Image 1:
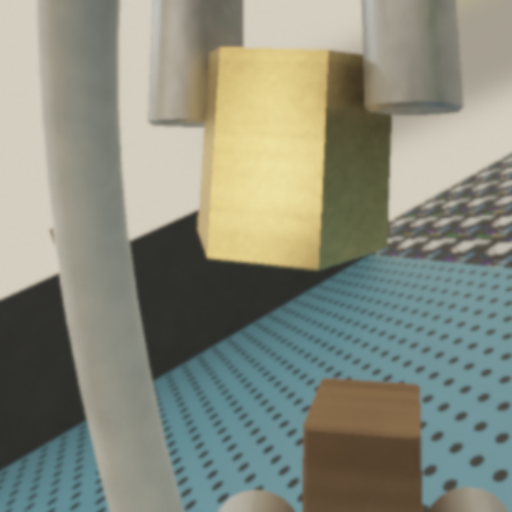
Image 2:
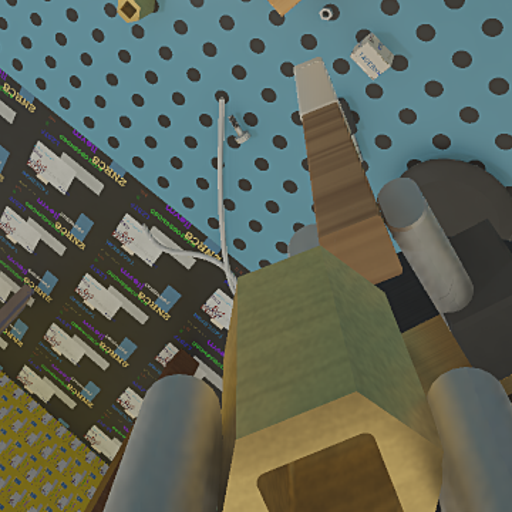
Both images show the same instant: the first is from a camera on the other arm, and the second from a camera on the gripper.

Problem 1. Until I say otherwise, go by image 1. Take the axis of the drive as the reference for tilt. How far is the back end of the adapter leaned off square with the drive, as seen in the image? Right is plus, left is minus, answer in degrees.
2°
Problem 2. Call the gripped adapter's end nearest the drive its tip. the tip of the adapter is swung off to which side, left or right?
left
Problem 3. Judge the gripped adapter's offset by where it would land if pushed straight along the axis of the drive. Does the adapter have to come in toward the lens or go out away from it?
in
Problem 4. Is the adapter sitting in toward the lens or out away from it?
out
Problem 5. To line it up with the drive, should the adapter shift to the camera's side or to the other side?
the camera's side
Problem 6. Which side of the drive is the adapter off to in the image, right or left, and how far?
Left, 10 mm
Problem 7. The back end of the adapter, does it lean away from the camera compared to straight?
No
